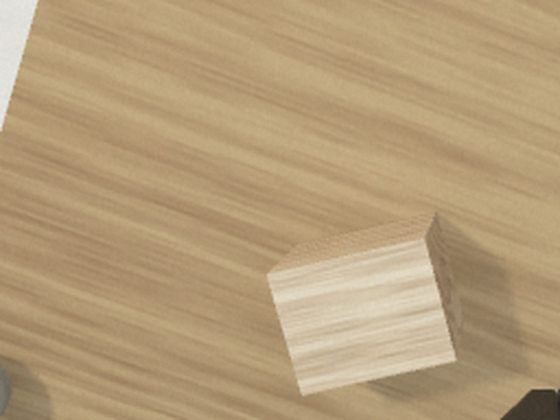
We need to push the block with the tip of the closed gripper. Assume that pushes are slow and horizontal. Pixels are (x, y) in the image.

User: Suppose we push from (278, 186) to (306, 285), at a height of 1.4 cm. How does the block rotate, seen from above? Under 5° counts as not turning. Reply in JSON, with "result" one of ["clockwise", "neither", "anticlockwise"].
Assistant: {"result": "anticlockwise"}

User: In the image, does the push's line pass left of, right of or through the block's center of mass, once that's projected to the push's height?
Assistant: Left of it

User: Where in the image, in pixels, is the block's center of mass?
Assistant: (372, 298)
